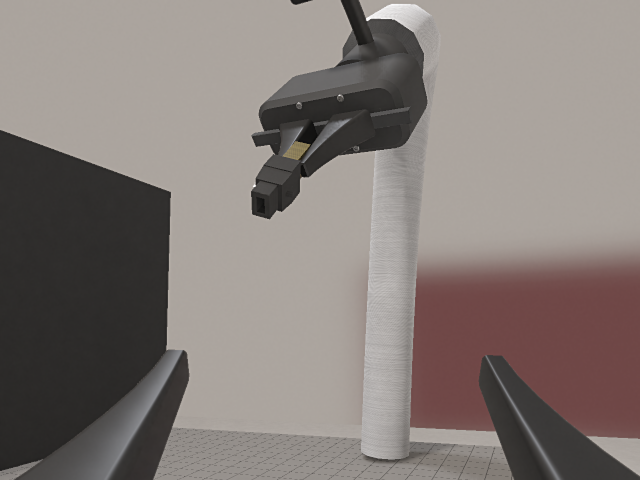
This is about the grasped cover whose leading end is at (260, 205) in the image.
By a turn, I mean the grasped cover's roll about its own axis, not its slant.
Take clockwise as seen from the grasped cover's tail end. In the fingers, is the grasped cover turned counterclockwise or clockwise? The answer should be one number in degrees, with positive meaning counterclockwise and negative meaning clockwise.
22.4
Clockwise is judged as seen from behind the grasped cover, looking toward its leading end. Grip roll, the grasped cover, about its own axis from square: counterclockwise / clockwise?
Counterclockwise
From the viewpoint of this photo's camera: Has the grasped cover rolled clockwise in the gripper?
Yes
